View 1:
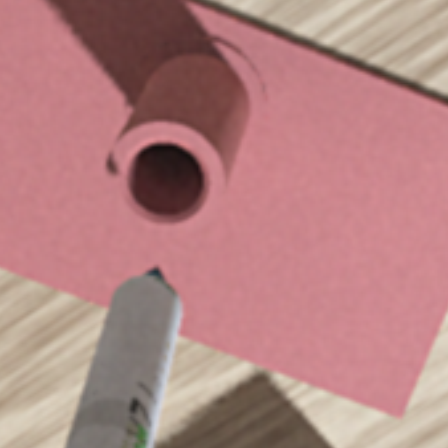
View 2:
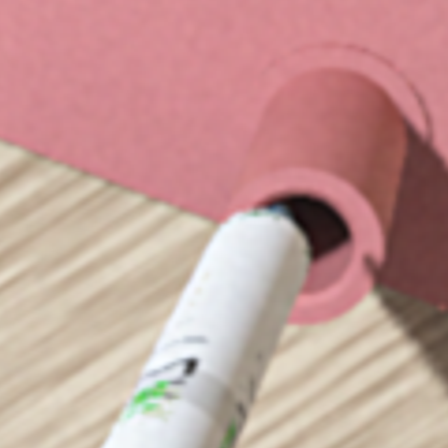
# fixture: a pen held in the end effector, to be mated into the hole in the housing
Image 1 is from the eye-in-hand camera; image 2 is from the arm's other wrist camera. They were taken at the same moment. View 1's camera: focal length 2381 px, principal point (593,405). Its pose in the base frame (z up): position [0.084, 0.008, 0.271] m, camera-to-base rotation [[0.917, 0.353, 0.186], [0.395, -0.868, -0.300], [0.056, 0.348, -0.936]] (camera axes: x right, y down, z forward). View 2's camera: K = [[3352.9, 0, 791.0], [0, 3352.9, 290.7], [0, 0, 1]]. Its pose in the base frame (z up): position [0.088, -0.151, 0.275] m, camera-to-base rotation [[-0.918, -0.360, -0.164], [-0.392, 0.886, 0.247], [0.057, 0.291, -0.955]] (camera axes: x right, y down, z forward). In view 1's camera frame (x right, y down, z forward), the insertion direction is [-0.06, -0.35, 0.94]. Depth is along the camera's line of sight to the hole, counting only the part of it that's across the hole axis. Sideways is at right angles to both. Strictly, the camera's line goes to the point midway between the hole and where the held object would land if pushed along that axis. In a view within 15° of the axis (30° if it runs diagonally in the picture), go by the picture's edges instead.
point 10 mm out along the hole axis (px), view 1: (154,204)
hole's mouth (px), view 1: (164,180)
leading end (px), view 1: (156,269)
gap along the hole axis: 12 mm
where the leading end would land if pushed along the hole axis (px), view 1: (168,237)
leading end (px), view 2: (282,209)
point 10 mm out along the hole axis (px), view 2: (289,282)
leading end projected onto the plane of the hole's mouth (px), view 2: (295,169)
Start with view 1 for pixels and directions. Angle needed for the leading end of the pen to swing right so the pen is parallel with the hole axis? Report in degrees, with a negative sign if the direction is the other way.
2
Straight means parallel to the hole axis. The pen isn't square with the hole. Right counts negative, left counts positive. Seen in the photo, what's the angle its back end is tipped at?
-2°
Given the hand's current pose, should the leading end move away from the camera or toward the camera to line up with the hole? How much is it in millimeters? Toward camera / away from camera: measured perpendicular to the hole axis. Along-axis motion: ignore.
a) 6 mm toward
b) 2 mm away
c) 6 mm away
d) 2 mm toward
a
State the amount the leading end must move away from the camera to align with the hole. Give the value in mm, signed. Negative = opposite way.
-6
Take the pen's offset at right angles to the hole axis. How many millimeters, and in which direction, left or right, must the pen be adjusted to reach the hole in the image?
3 mm, left
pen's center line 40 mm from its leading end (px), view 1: (122,395)
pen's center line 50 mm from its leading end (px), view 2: (185,416)
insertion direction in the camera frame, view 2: [-0.06, -0.29, 0.96]
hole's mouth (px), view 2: (300,247)
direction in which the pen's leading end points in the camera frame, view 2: [-0.02, -0.29, 0.96]
